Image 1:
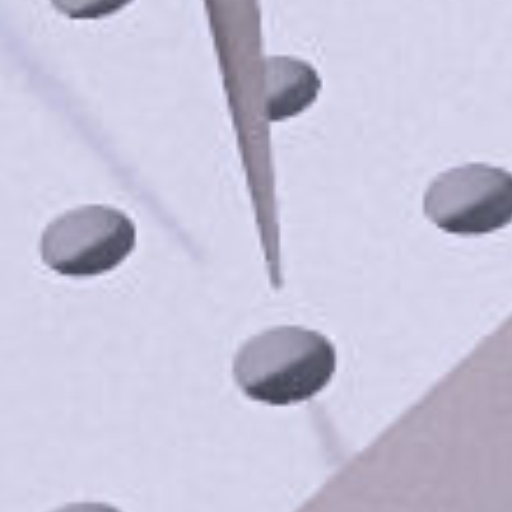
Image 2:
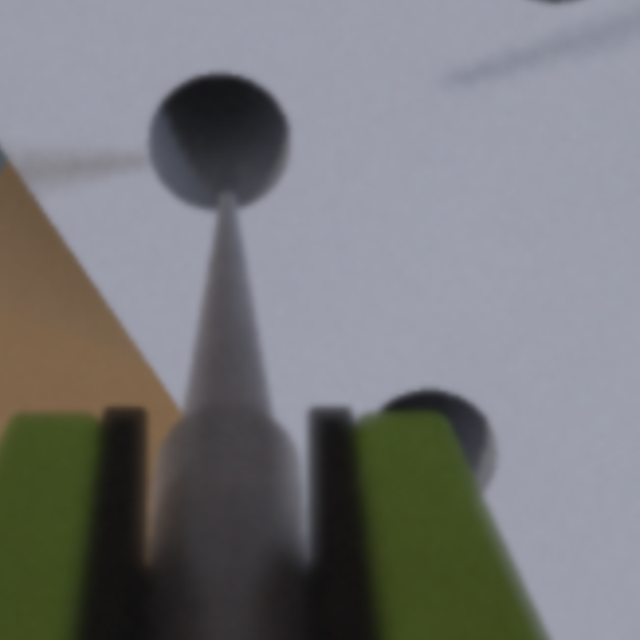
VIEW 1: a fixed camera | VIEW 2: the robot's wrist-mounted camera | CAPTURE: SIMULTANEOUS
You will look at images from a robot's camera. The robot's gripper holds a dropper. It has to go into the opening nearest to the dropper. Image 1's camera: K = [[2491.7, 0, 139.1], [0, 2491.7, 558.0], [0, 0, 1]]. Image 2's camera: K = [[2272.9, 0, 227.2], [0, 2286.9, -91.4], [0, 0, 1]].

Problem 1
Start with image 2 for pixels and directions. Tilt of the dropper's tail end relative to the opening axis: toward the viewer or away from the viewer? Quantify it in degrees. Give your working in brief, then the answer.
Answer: If it were straight, the dropper would be seen about 18° from end-on
It's seen about 18° from end-on
Its tail end leans 18 - 18 = 0°
So: 0°
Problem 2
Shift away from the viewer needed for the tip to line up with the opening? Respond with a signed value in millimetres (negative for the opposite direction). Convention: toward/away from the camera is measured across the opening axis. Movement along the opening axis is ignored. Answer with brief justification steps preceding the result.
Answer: Image 2: tip at (227, 199), opening at (219, 142)
Image 1: tip at (277, 284), opening at (284, 364)
Let g be the gap along the axis, d the offset away from image 2's camera, and s the offset to the right in image 2
s ≈ 0.6 mm
In image 2 it looks 4.0 mm out along the axis: 0.29 g + 0.96 d - 0.01 s = 4.0
In image 1 it looks 8.2 mm out along the axis: 0.67 g + 0.09 d + 0.74 s = 8.2
Solving: g = 11.5 mm, d = 0.7 mm
So: -0.7
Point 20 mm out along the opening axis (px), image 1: (262, 231)
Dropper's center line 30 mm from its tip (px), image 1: (241, 62)
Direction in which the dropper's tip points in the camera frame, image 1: [0.15, 0.60, 0.78]
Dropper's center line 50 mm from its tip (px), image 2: (227, 512)
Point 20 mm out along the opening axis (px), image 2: (218, 228)
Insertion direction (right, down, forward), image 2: [0.00, -0.19, 0.98]
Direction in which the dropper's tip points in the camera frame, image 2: [0.00, -0.19, 0.98]
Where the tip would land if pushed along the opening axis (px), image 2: (227, 152)
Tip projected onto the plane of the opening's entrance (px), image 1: (289, 358)
